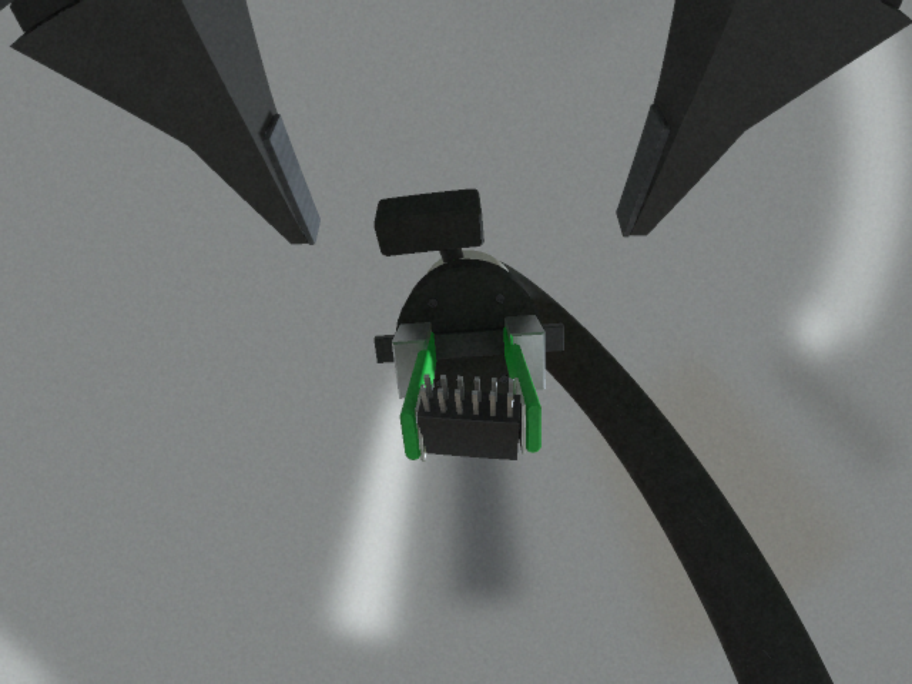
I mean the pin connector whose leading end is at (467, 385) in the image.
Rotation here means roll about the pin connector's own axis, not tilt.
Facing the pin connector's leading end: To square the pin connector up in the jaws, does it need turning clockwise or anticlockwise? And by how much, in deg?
anticlockwise, 9°
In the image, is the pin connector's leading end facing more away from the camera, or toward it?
toward
